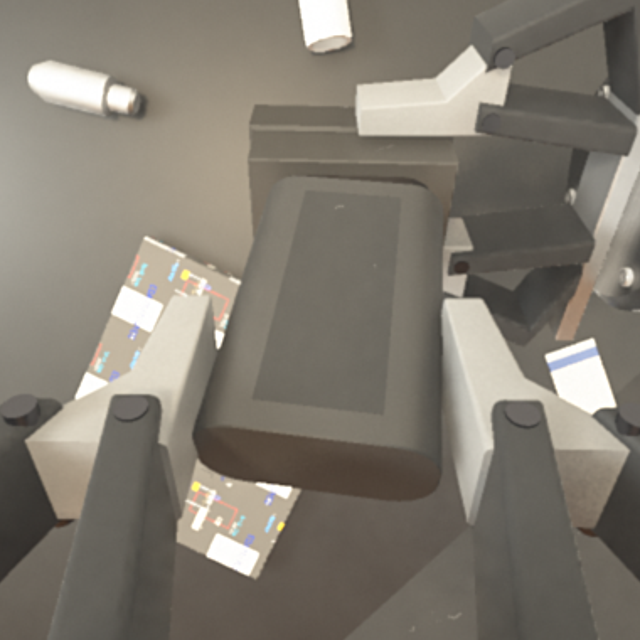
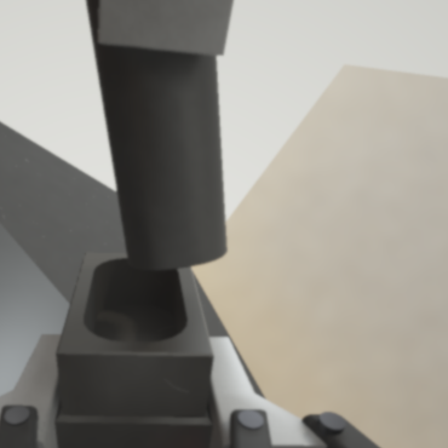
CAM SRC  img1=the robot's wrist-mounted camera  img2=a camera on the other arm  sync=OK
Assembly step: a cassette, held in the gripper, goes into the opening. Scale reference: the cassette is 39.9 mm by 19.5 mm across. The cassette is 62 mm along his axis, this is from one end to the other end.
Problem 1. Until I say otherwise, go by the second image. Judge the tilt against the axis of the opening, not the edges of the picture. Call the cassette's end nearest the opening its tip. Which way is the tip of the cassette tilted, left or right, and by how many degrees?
Right, 10 degrees
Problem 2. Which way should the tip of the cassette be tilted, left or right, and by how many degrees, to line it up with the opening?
Left, 10 degrees
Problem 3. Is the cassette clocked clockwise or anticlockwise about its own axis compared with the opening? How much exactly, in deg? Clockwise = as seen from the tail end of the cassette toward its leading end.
Anticlockwise, 1°
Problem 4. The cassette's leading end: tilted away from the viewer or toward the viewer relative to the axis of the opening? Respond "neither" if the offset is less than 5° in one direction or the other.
Toward
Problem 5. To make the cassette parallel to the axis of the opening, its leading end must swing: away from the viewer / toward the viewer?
Away
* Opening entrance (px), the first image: (350, 216)
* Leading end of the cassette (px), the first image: (354, 214)
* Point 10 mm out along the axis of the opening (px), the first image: (351, 237)
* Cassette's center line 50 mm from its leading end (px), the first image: (324, 400)
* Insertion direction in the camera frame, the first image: [0.02, -0.63, 0.77]
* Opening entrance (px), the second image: (135, 292)
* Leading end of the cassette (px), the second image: (172, 242)
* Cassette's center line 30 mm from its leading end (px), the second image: (155, 88)
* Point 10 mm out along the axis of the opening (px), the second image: (136, 253)
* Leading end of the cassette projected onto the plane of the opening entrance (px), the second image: (169, 293)
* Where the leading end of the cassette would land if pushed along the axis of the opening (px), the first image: (352, 187)
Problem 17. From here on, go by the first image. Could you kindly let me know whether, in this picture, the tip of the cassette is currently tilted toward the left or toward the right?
The tip is tilted toward the right.
